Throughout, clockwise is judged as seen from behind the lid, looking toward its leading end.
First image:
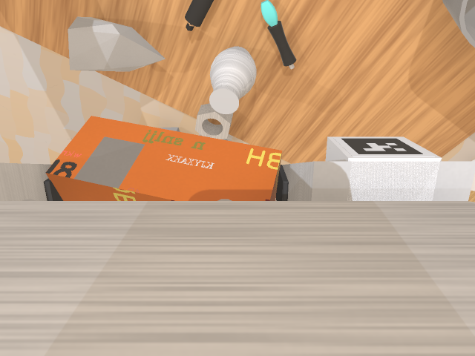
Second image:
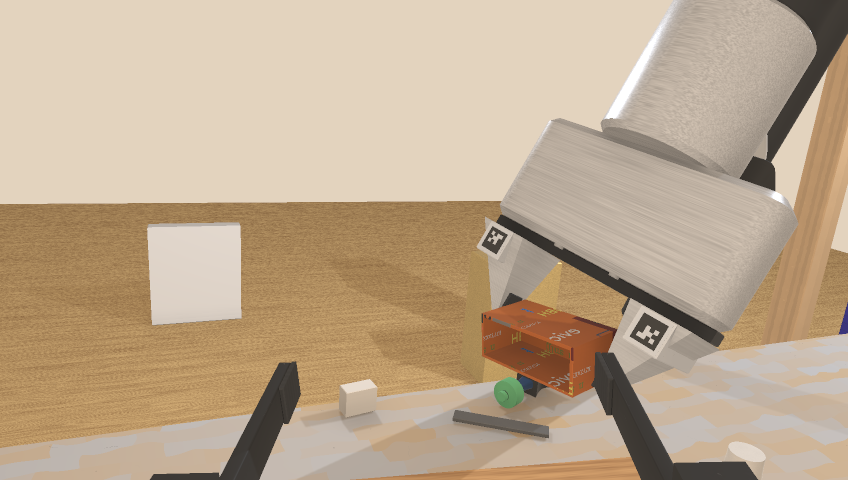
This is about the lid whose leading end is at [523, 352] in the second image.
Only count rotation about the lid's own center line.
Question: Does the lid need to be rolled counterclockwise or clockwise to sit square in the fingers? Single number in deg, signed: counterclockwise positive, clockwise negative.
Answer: 15

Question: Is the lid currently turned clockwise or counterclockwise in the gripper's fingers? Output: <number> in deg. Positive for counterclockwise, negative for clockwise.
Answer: -15
